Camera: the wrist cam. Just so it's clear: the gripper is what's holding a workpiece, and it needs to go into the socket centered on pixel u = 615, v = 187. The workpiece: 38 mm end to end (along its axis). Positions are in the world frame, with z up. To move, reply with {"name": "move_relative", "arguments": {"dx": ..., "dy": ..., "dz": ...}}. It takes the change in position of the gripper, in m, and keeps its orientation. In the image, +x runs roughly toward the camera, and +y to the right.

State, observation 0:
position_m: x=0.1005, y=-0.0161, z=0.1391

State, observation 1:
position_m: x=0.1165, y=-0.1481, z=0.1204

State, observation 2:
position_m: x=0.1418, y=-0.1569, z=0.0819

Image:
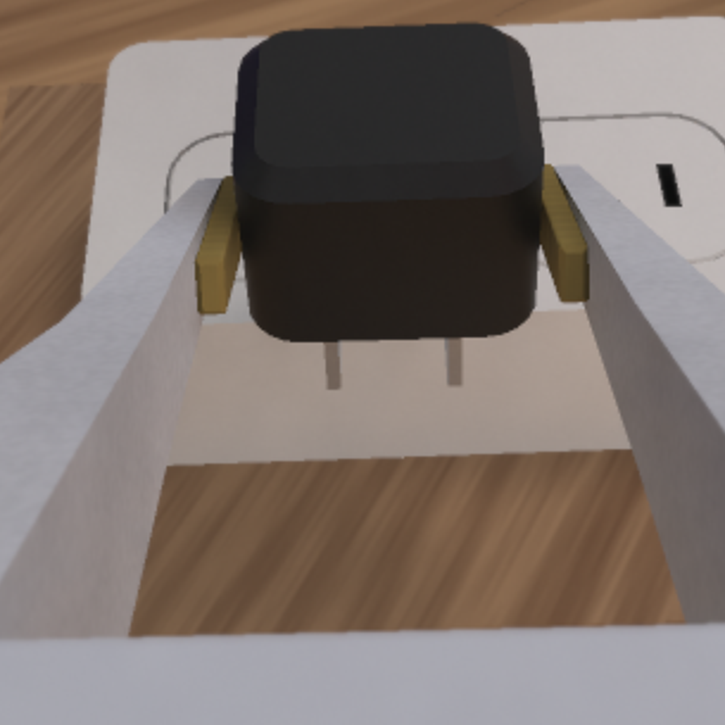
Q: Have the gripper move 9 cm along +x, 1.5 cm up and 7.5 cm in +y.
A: {"name": "move_relative", "arguments": {"dx": 0.0900, "dy": 0.0750, "dz": 0.0150}}
